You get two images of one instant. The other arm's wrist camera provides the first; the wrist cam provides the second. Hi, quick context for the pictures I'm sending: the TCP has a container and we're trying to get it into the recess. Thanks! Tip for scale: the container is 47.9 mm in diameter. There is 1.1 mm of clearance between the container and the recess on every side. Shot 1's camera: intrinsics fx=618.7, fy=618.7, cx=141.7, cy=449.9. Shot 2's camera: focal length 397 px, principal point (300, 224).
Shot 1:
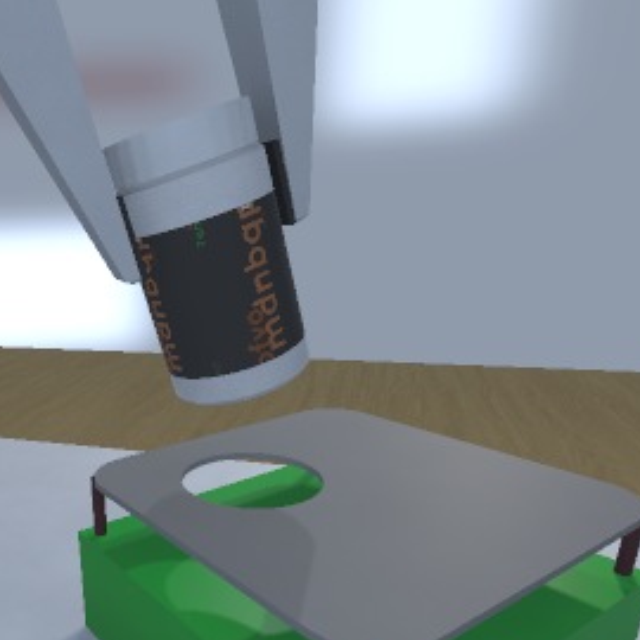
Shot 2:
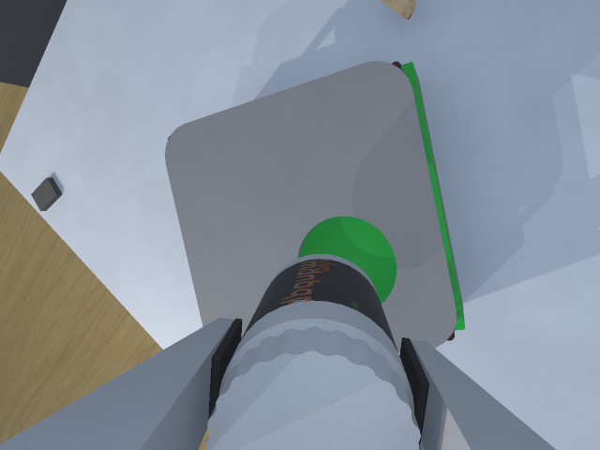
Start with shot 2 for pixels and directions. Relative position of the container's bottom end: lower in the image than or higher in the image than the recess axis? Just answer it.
Lower
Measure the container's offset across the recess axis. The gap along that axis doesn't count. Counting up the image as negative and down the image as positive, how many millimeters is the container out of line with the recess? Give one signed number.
+10.4 mm
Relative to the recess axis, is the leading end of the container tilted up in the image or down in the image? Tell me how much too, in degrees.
Up, 1°
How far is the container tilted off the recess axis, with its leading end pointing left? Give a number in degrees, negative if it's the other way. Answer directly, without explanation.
16
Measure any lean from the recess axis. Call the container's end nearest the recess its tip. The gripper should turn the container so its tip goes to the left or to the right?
So the tip goes to the right.
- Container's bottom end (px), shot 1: (242, 377)
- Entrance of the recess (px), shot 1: (251, 477)
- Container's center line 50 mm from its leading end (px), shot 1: (204, 235)
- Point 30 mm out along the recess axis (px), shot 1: (253, 396)
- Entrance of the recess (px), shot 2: (344, 266)
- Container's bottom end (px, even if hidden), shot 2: (321, 308)
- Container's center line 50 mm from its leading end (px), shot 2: (317, 371)
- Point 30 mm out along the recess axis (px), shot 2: (327, 282)
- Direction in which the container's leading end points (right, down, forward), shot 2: [0.08, -0.15, 0.99]
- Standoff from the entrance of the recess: 34.3 mm
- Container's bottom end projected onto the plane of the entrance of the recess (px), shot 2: (342, 287)
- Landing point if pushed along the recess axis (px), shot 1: (240, 467)
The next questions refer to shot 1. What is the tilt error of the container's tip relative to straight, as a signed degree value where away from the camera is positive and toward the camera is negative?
+7°
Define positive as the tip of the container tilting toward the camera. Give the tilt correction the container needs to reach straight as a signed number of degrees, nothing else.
7
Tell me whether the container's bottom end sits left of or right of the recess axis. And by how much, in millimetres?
Left, 4.0 mm
